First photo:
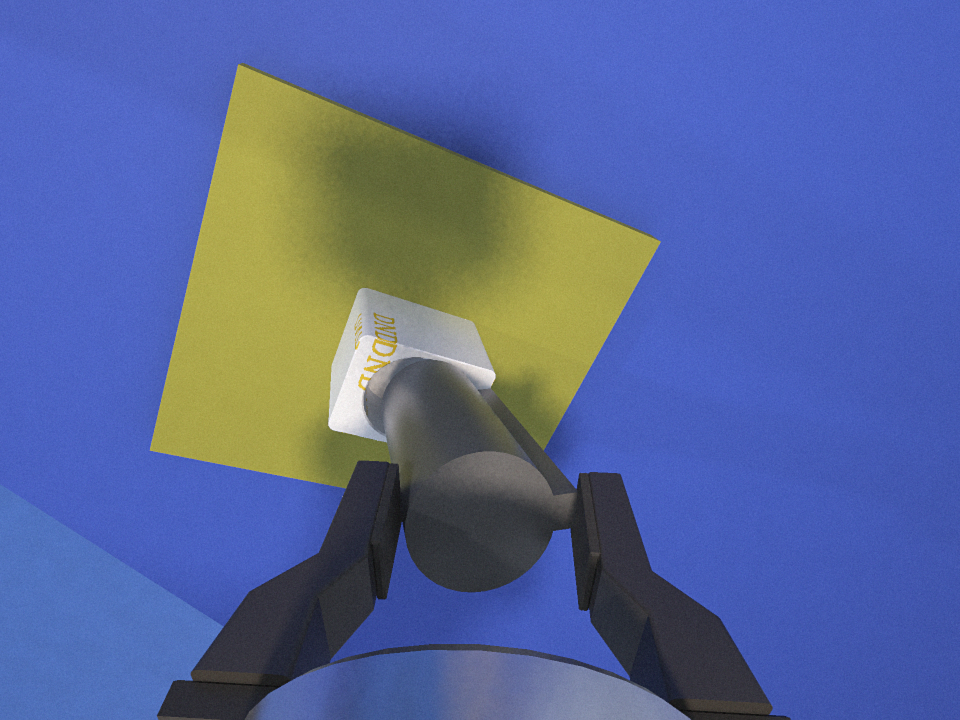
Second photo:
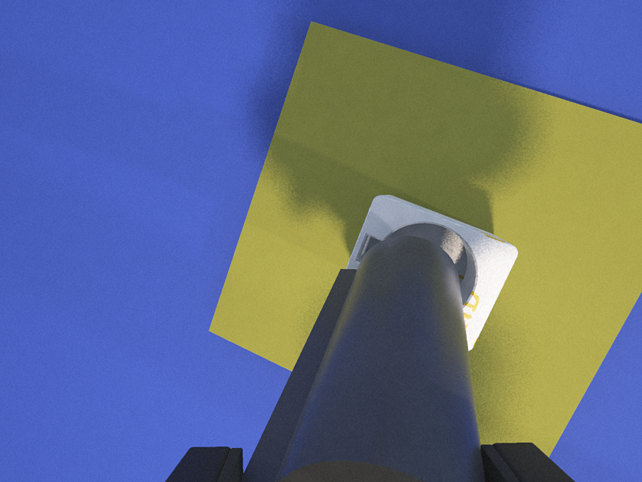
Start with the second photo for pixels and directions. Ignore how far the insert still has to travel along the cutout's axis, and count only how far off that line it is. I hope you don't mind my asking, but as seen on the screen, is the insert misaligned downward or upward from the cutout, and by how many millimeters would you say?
Downward, 1.9 mm
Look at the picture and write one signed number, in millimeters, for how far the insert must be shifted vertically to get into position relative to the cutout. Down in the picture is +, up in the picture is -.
-1.9 mm
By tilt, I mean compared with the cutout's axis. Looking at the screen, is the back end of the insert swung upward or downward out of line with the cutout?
downward
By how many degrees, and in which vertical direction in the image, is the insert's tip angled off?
15° up
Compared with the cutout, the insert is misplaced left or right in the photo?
Left
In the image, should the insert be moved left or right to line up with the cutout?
Right
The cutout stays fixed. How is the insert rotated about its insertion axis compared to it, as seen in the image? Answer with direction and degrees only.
counterclockwise 22 degrees
